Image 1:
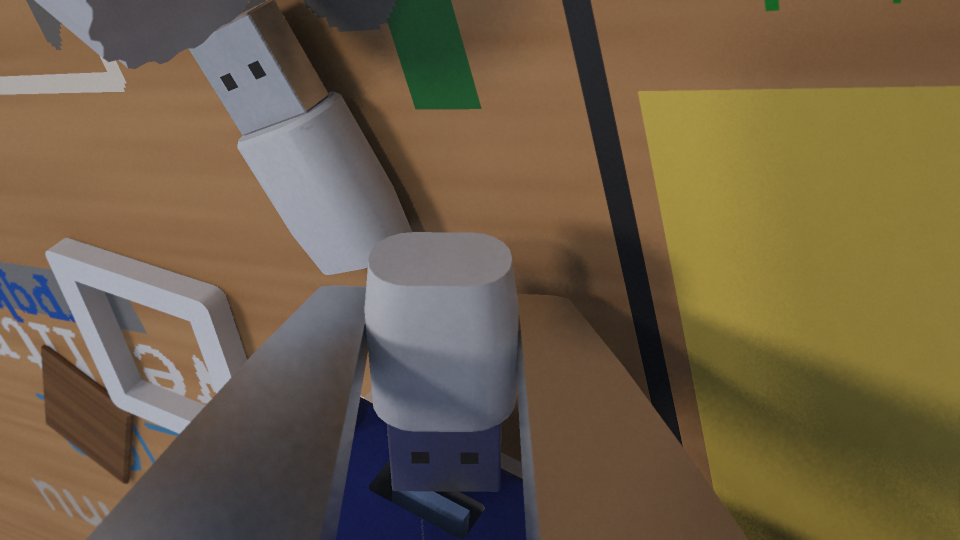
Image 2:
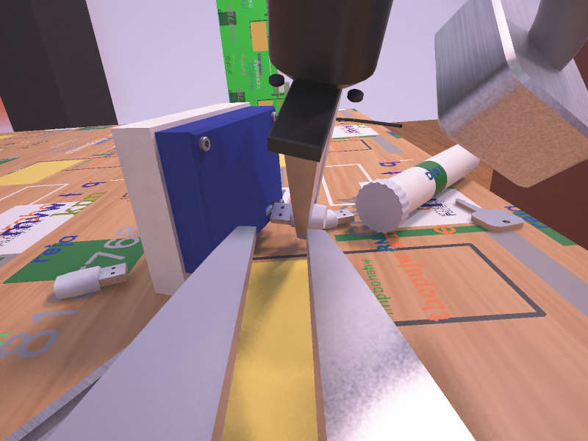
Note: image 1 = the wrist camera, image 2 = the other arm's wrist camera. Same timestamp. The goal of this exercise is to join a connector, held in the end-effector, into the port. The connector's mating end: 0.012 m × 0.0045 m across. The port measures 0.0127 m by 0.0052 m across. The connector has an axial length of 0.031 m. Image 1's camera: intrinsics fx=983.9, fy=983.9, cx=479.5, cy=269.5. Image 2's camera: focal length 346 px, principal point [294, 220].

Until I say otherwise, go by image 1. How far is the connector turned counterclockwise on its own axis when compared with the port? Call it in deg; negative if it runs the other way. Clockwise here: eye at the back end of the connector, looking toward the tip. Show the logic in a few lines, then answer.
Across its tip, its midline runs from [393, 476] to [500, 477]
Matched to the port, that would run from [402, 457] to [493, 498]
So it's rolled about 29° counterclockwise
So: 29
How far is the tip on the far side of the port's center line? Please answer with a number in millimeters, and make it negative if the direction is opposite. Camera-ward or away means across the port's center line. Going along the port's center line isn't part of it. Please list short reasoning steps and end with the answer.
Image 1: tip at [446, 477], port at [426, 497]
Image 2: tip at [272, 212], port at [270, 207]
Let g be the gap along the axis, d the offset away from image 1's camera, and s the offset to the right in image 1
s ≈ 2.2 mm
In image 1 it looks 2.2 mm out along the axis: 0.57 g + 0.82 d - 0.01 s = 2.2
In image 2 it looks 1.5 mm out along the axis: 0.92 g + 0.32 d - 0.24 s = 1.5
Solving: g = 1.7 mm, d = 1.6 mm
So: 1.6
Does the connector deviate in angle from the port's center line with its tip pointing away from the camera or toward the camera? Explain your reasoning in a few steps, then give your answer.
Tip at [446, 477]
30 mm back along its center line: [440, 264]
If it were straight, that would be at [457, 283]
The difference has a component of 19.3 px away from the camera
At about 7.29 px/mm, that's 19.3 / 7.29 = 2.6 mm
Its back end leans asin(2.6 / 30) = 5° that way, so its tip points toward the camera
So: Toward
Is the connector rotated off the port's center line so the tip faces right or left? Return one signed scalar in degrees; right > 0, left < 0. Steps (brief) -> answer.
Tip at [446, 477]
30 mm back along its center line: [440, 264]
If it were straight, that would be at [457, 283]
The difference has a component of 17.7 px left
At about 10.76 px/mm, that's 17.7 / 10.76 = 1.6 mm
Its back end leans asin(1.6 / 30) = 3° that way, so its tip points right
So: 3
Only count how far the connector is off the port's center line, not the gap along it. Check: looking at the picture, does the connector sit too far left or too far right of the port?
Too far right
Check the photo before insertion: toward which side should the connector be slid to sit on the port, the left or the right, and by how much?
The left, 2.2 mm
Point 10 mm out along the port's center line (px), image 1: [428, 442]
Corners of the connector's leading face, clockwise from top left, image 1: [395, 461], [499, 462], [500, 493], [391, 492]
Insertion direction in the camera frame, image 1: [-0.06, 0.74, 0.67]
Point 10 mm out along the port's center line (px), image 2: [286, 208]
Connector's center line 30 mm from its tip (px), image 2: [324, 217]
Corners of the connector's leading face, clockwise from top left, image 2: [274, 202], [275, 206], [270, 223], [269, 218]
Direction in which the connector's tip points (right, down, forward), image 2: [-0.97, -0.09, 0.23]
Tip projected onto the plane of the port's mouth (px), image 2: [270, 212]
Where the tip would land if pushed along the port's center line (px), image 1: [446, 485]
